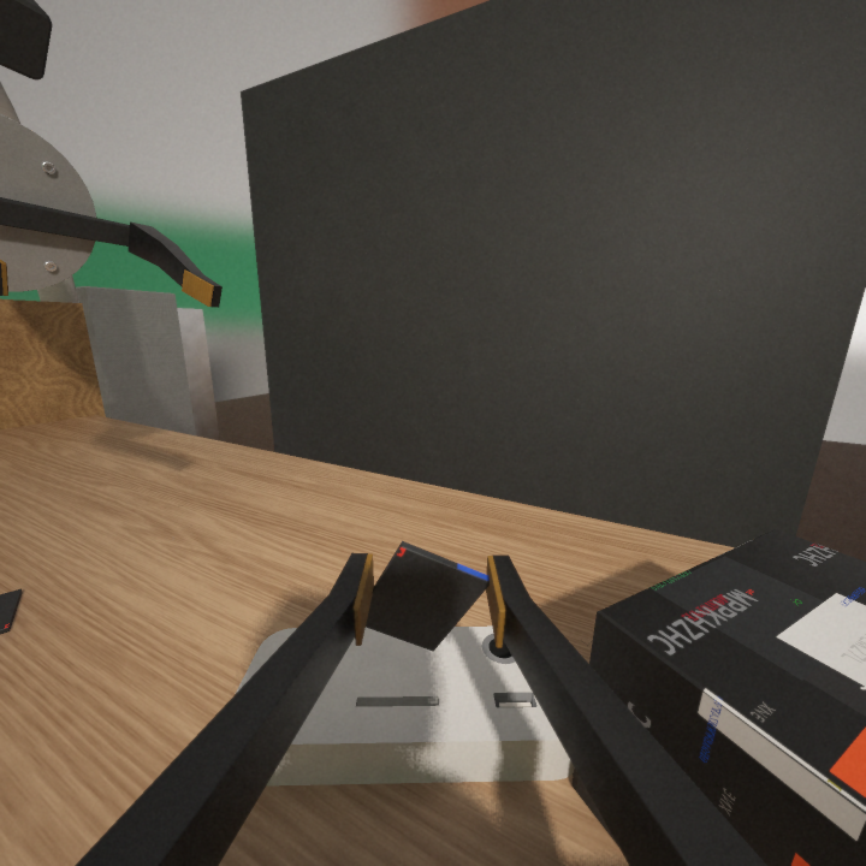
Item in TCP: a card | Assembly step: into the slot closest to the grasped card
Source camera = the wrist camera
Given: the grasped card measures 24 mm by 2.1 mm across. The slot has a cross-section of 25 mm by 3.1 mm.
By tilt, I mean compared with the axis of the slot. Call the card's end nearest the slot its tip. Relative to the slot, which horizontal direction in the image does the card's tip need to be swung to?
Right
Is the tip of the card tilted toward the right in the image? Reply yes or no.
no
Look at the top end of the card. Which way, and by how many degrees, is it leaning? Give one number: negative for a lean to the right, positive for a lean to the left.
-24°
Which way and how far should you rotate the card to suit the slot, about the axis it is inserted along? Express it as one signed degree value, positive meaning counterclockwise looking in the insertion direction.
+2°
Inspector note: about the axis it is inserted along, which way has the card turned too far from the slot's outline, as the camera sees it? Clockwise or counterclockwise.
clockwise
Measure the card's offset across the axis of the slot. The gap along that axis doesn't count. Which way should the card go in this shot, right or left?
It should go right.
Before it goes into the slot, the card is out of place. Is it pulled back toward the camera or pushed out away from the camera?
Pulled back
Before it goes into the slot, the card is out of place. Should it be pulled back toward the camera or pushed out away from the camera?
Pushed out
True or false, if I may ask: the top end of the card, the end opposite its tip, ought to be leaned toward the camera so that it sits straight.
False
